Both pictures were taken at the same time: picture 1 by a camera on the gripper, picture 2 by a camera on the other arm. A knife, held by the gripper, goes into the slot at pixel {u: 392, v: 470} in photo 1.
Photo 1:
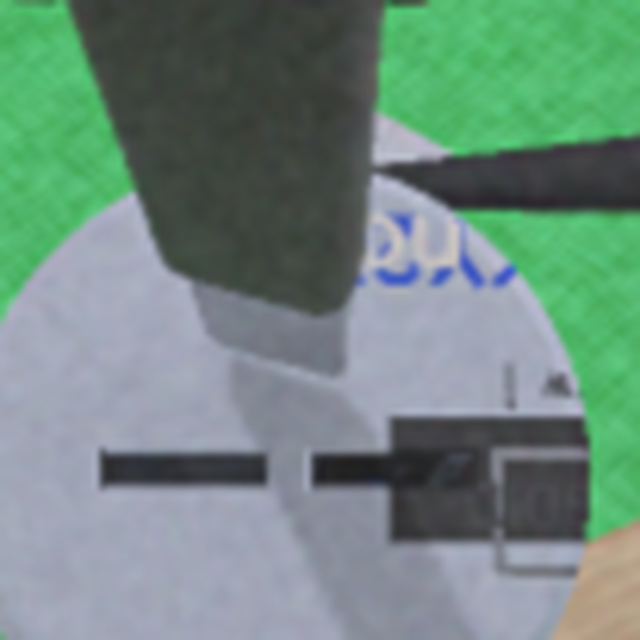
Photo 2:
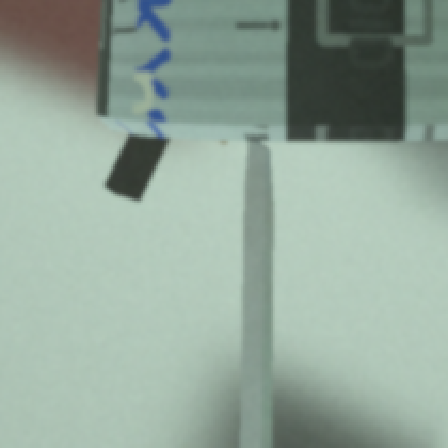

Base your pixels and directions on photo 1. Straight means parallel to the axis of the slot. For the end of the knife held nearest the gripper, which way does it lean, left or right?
left
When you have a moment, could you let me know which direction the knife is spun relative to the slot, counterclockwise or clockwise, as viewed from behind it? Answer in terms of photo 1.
Clockwise
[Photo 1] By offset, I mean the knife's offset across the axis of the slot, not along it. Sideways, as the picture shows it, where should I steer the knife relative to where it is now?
Further right
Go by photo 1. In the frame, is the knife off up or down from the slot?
up
